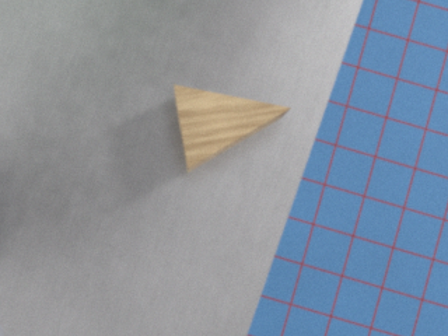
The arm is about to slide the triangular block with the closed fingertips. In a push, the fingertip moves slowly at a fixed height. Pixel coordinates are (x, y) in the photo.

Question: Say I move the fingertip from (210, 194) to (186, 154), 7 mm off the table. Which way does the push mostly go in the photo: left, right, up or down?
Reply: up

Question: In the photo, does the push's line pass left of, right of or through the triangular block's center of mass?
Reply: Left of it

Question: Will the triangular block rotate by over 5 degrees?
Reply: Yes
